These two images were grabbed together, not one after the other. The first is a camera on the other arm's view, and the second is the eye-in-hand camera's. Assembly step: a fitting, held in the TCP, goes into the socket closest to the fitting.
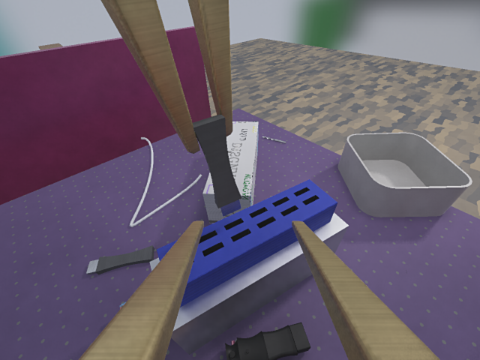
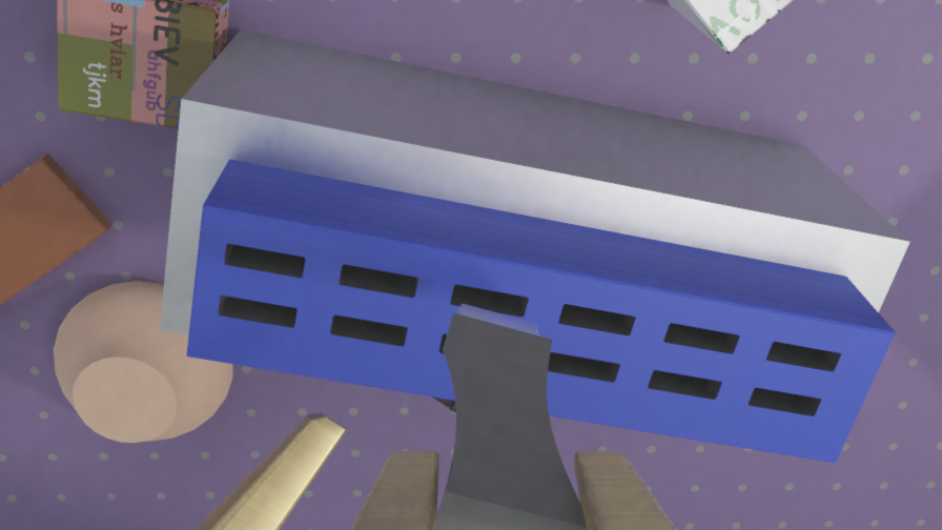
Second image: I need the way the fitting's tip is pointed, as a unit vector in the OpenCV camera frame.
[0.00, -0.30, 0.95]

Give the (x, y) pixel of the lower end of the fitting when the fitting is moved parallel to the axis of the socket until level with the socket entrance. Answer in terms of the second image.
[492, 290]

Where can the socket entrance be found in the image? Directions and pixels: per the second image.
[489, 300]

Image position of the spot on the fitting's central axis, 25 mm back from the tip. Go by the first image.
[224, 186]

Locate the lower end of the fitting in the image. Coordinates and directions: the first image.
[231, 210]

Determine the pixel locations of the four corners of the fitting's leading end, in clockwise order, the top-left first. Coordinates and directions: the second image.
[462, 303], [534, 323], [528, 341], [457, 322]

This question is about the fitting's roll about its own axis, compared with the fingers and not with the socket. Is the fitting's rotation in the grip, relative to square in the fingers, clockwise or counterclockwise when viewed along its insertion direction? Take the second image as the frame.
Clockwise

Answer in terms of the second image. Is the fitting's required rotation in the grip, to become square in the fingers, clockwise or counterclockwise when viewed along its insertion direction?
Counterclockwise

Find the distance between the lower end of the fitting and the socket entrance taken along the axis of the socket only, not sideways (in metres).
0.0141

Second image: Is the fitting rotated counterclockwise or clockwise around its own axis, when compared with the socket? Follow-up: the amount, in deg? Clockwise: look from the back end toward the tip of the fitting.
3.9 deg clockwise

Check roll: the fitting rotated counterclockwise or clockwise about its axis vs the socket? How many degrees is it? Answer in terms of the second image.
3.9 deg clockwise

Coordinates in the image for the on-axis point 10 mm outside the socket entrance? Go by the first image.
[233, 216]

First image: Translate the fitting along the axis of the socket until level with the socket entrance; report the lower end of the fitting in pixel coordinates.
[232, 221]

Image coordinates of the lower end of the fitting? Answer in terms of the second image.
[495, 322]

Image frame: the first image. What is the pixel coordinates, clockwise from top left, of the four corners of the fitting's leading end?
[221, 213], [238, 205], [240, 208], [223, 216]

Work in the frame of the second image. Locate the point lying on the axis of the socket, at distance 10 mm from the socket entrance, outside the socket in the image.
[491, 323]

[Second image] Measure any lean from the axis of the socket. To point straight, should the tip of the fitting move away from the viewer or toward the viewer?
toward

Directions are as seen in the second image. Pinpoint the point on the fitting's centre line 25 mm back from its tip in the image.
[499, 374]

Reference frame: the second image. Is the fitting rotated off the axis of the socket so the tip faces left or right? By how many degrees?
1.1 deg right

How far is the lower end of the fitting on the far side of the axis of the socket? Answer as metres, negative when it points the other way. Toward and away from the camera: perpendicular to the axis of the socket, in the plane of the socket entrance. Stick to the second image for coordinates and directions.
-0.0024

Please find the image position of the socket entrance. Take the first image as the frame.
[233, 224]

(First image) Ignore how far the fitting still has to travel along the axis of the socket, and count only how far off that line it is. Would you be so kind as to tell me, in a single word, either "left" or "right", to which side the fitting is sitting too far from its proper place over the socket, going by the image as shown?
left

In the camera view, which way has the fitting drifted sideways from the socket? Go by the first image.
To the left
